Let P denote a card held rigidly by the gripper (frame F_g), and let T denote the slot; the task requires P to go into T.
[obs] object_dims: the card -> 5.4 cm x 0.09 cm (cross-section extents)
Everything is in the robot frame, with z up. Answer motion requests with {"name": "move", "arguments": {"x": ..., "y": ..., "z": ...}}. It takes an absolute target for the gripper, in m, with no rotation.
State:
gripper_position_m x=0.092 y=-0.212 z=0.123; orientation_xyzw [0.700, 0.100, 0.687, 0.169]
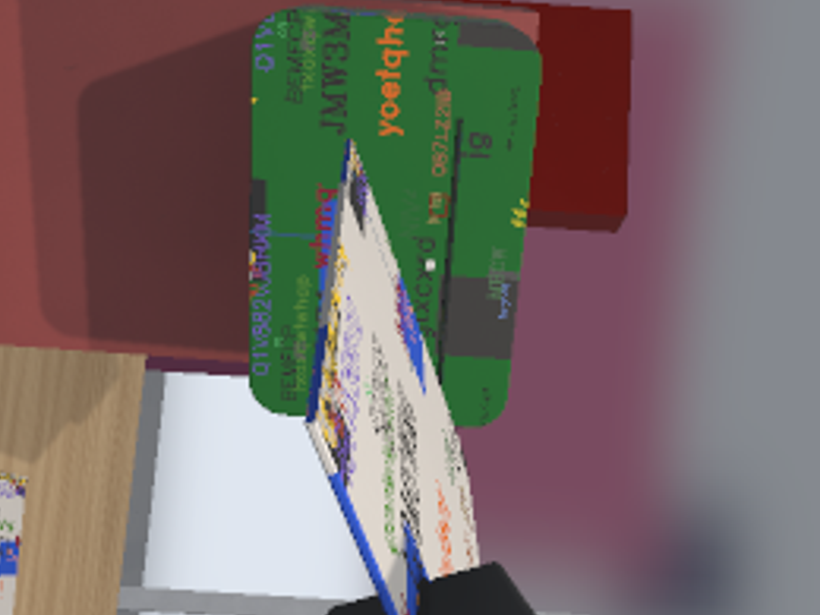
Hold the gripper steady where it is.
{"name": "move", "arguments": {"x": 0.092, "y": -0.212, "z": 0.123}}
